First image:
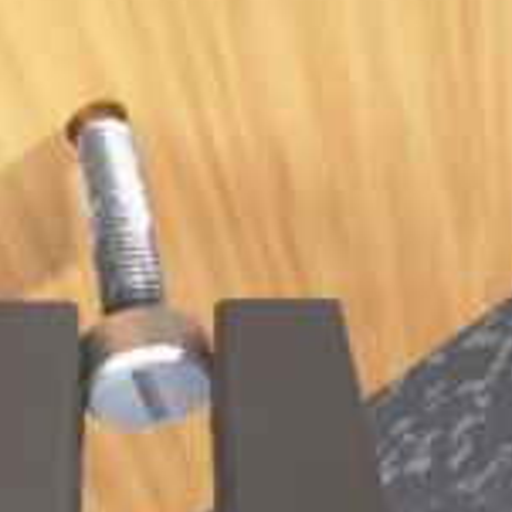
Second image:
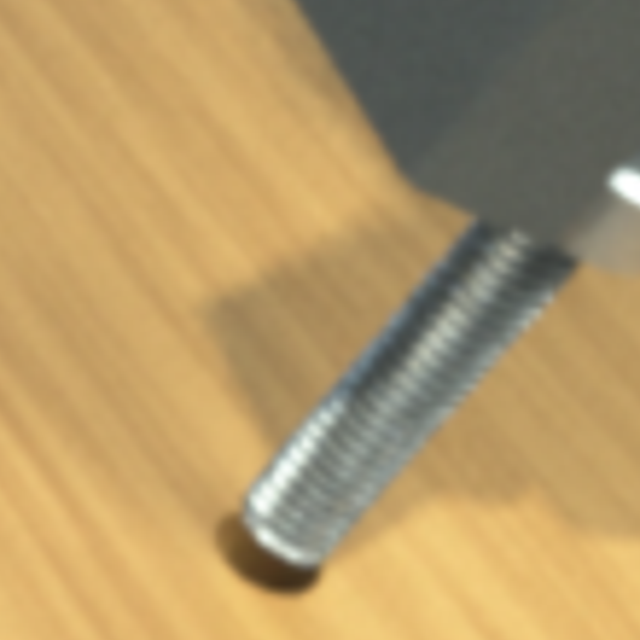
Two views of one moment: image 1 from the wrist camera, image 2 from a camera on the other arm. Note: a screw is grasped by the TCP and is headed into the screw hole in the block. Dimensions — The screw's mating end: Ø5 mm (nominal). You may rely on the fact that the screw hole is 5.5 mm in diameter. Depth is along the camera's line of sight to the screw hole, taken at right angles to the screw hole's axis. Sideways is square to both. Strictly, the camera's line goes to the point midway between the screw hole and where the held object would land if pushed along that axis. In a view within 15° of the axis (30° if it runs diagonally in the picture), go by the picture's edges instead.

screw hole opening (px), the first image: (96, 124)
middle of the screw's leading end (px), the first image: (104, 139)
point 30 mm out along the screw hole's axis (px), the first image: (233, 413)
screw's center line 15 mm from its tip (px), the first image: (129, 279)
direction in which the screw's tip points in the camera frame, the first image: [-0.14, -0.69, 0.71]
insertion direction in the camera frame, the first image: [-0.33, -0.66, 0.68]
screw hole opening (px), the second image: (268, 552)
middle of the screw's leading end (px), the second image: (283, 526)
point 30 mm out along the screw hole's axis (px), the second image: (560, 52)
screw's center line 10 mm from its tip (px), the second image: (408, 380)
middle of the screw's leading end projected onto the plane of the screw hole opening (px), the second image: (268, 552)
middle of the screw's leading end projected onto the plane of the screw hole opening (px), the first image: (97, 124)
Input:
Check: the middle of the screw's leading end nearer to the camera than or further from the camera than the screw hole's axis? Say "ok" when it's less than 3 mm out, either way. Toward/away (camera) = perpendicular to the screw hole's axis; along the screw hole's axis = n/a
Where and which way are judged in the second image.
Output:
ok
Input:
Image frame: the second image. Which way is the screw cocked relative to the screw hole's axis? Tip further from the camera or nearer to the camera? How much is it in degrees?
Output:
7° nearer
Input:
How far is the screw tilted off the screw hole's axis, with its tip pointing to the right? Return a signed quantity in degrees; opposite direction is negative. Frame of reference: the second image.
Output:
-9
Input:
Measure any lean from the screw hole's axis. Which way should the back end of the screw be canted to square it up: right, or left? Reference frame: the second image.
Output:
It should be canted left.
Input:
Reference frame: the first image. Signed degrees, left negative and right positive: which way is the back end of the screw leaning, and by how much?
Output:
-11°
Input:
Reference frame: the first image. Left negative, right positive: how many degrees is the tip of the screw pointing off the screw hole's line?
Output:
11°
